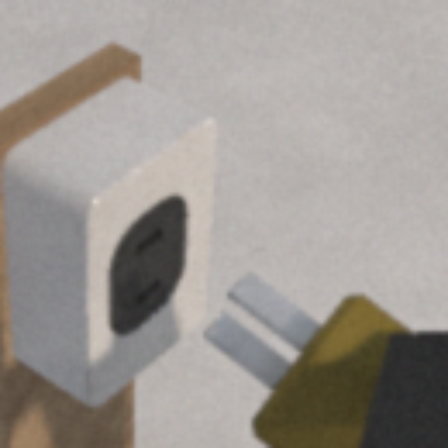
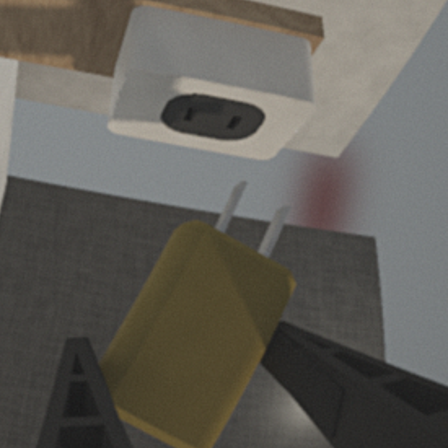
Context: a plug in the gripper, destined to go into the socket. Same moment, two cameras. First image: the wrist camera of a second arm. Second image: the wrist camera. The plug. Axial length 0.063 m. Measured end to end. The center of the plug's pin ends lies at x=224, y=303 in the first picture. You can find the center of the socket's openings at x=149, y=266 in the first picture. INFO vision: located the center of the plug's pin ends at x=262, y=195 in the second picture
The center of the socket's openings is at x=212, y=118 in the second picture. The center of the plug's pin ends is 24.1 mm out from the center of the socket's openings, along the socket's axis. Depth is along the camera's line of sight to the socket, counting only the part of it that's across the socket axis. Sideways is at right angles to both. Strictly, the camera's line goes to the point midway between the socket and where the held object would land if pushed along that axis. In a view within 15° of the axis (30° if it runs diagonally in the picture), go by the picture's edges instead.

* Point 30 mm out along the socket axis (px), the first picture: x=277, y=341
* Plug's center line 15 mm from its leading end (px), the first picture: x=294, y=357
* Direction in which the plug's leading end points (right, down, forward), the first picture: [-0.79, -0.61, 0.11]
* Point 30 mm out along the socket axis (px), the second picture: x=206, y=222
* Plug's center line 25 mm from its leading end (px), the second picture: x=219, y=286
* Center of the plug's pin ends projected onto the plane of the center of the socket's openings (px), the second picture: x=263, y=110
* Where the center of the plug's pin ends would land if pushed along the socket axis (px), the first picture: x=117, y=241
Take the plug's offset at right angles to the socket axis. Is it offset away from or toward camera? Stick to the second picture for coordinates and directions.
Toward
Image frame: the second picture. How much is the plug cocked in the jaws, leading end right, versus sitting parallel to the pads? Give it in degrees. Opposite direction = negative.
32
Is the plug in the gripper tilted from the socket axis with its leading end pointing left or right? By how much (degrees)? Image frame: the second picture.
21° right
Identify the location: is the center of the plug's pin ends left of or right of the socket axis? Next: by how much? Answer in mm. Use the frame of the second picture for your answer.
14.1 mm right
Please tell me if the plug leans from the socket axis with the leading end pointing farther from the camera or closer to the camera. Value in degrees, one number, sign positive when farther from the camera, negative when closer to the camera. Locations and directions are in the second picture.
0
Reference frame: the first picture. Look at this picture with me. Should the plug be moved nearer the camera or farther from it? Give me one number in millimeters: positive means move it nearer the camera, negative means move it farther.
-14.7 mm
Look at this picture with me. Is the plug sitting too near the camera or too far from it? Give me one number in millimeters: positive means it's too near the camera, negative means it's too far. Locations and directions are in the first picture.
+14.7 mm
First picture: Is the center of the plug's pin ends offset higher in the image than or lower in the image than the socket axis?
Higher
